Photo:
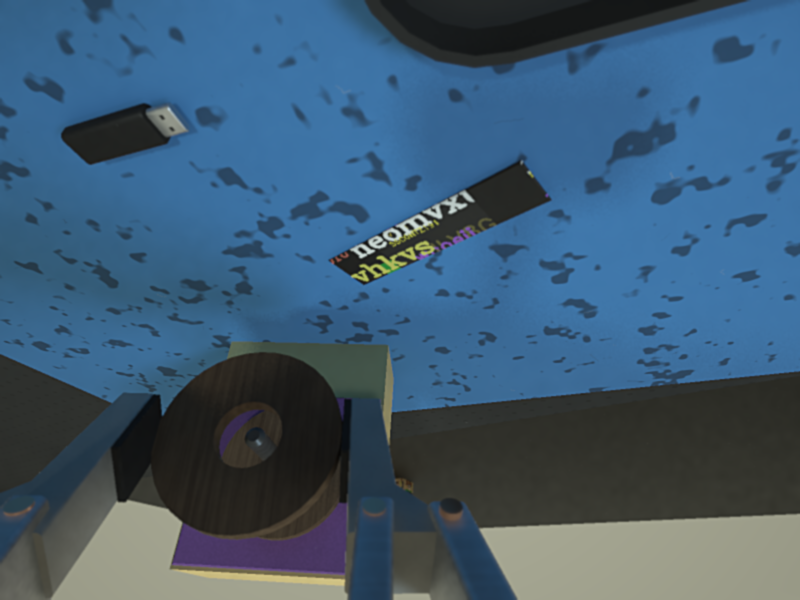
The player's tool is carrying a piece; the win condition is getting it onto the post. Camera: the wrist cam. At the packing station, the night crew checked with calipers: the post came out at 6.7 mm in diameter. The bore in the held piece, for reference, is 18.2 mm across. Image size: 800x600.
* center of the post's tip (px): [253, 435]
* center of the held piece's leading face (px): [253, 440]
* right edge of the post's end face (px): [259, 435]
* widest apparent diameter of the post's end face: 13 px
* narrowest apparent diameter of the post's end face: 11 px
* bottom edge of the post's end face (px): [252, 441]
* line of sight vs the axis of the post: 26°
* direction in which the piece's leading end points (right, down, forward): [0.02, 0.59, 0.81]
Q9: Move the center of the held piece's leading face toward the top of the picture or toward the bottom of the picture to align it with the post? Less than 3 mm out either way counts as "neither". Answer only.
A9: up
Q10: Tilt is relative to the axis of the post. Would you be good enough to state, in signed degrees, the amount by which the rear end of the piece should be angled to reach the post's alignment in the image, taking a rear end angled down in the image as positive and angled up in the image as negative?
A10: +3°
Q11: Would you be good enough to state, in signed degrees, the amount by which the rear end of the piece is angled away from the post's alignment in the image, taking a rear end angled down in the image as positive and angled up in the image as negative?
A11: -3°
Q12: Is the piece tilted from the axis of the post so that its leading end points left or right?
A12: left
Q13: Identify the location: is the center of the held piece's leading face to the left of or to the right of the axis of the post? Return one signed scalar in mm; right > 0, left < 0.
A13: 7.7
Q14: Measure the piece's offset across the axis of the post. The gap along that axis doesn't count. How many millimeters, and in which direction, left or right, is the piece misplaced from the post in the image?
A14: 7.7 mm, right
